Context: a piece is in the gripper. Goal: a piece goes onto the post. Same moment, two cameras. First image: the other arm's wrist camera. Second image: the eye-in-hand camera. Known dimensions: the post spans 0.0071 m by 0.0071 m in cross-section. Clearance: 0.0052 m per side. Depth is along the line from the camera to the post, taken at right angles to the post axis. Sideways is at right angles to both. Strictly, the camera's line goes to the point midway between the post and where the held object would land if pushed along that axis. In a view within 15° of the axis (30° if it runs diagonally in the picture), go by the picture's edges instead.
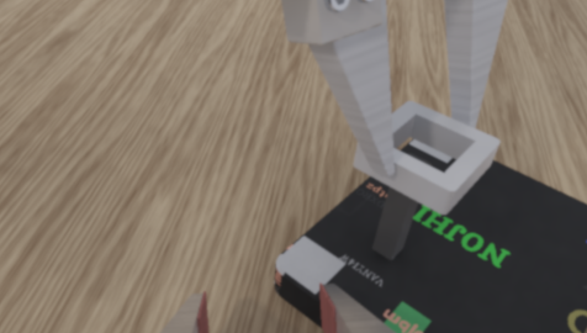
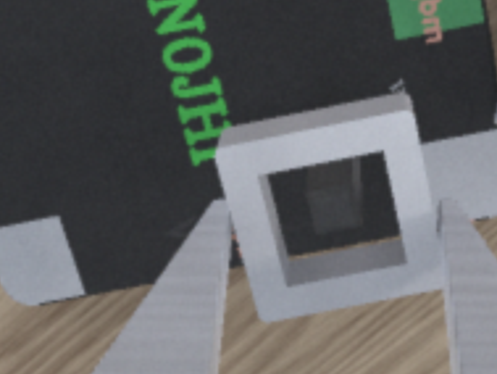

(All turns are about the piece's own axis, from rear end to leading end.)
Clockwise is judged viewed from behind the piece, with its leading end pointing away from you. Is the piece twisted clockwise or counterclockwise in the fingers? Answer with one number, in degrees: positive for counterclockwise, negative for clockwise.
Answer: 12.2
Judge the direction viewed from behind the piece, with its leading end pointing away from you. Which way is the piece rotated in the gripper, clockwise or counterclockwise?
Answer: Counterclockwise
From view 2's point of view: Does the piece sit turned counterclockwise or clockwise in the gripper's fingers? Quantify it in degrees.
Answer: Counterclockwise, 12.2°
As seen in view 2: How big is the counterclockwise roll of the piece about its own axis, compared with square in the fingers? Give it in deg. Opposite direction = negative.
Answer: 12.2
